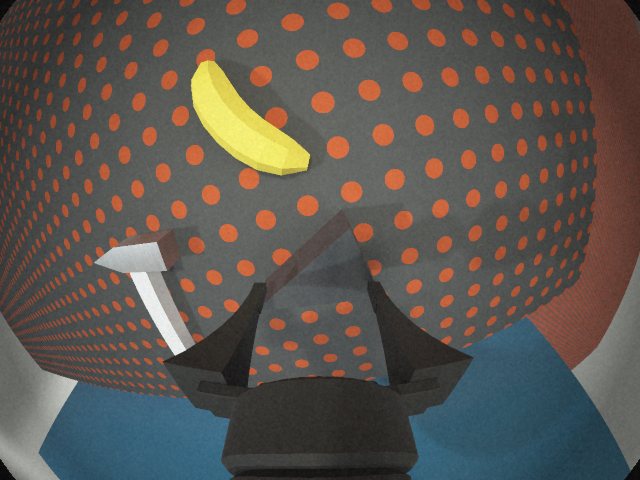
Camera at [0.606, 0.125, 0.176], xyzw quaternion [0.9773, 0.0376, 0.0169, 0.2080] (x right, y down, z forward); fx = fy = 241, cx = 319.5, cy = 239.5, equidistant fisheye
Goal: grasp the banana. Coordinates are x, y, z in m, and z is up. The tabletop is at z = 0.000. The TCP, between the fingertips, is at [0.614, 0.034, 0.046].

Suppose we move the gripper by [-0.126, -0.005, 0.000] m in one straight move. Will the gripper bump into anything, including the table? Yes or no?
No
